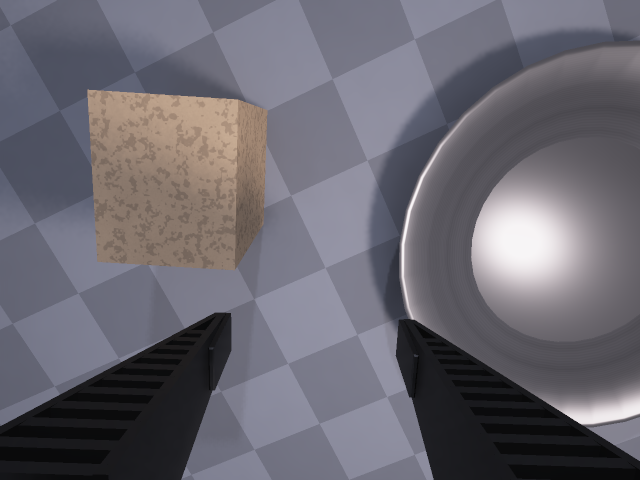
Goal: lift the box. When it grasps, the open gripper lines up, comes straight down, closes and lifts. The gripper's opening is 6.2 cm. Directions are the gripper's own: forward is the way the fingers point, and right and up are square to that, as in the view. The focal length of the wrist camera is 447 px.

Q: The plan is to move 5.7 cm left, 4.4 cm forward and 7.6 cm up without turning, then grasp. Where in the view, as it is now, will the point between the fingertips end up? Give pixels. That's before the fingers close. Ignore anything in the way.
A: (189, 121)

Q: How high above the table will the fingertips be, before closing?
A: 6.0 cm

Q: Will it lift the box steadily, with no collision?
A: Yes.
